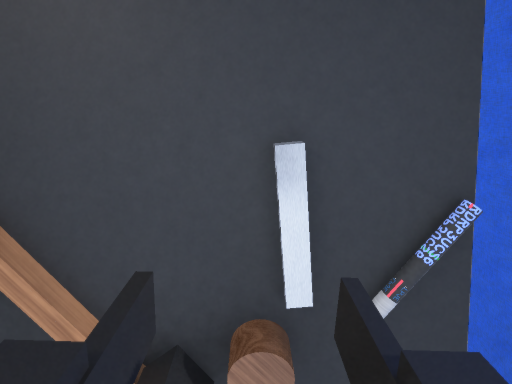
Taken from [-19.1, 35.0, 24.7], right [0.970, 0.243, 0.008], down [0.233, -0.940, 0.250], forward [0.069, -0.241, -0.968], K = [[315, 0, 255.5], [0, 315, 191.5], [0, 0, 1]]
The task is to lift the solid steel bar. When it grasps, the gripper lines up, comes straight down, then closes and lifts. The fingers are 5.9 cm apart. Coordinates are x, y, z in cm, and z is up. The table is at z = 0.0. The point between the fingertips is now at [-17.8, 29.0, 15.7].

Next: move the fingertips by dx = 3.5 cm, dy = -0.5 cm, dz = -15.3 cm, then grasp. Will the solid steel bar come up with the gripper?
Yes

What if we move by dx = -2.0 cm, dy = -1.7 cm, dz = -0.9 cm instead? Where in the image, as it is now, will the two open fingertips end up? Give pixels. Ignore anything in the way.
[98, 314] and [263, 319]

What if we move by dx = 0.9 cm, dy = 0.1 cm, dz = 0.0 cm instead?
[182, 305] and [363, 310]

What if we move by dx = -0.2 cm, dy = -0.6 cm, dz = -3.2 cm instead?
[169, 268] and [308, 272]

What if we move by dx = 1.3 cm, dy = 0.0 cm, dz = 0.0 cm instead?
[195, 310] and [375, 315]

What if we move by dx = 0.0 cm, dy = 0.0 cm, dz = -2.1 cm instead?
[171, 270] and [323, 275]
